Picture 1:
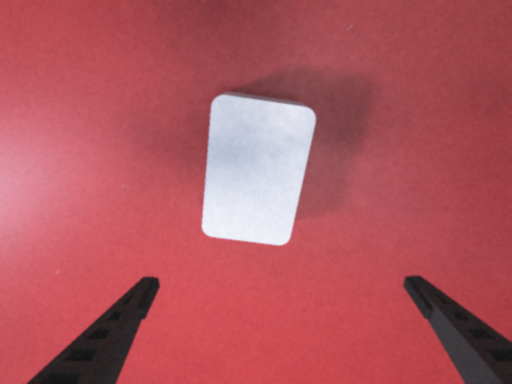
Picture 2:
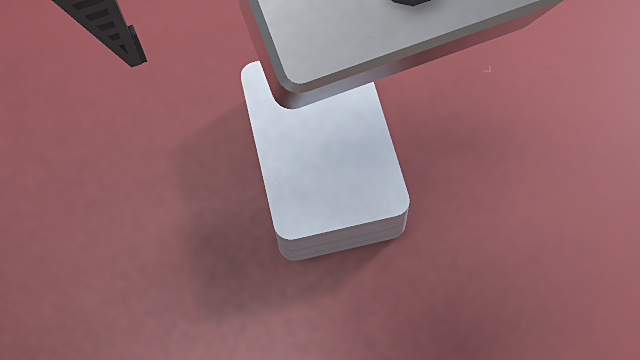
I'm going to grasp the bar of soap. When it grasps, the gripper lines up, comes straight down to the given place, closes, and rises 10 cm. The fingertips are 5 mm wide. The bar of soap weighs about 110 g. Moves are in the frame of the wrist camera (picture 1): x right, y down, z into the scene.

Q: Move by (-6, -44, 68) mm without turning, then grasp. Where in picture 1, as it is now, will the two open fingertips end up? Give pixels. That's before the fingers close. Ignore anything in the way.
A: (186, 177) and (336, 175)

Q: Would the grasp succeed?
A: Yes

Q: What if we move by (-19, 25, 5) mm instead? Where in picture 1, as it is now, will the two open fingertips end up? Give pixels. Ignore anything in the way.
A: (115, 341) and (348, 341)
